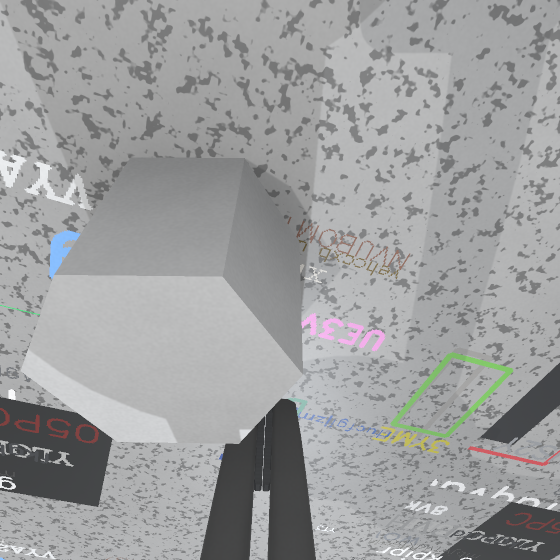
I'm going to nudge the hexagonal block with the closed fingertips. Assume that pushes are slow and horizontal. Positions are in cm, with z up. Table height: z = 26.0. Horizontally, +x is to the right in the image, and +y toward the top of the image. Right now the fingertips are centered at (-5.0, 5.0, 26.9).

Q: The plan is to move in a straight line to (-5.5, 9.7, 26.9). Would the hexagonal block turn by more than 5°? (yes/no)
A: yes
